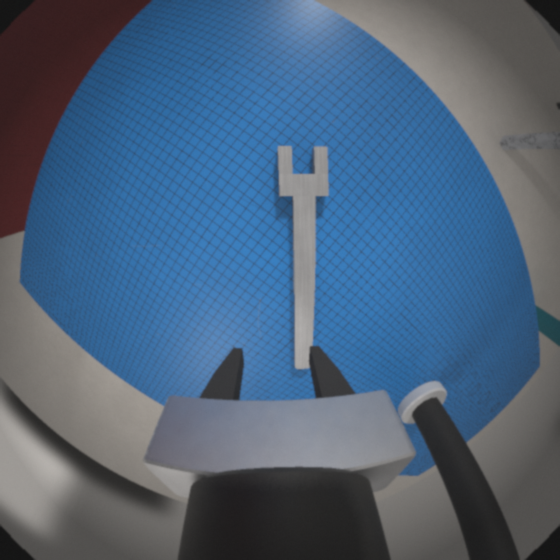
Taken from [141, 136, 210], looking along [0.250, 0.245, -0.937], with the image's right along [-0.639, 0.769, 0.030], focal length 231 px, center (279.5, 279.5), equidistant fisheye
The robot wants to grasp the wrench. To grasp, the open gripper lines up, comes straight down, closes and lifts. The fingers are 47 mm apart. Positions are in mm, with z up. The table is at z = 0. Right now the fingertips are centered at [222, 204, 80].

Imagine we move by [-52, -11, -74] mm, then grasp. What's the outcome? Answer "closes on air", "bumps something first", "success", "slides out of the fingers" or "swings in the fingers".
success

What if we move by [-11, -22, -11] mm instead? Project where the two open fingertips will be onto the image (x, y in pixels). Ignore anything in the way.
[228, 320] and [294, 319]

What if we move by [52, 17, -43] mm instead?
[231, 367] and [279, 367]

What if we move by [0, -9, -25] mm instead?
[237, 330] and [297, 329]

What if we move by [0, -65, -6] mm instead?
[170, 299] and [235, 298]

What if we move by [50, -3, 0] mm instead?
[206, 388] and [263, 389]

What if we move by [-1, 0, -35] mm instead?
[248, 328] and [304, 327]

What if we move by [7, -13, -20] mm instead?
[227, 336] and [287, 335]

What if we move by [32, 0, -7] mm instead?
[222, 372] and [280, 372]
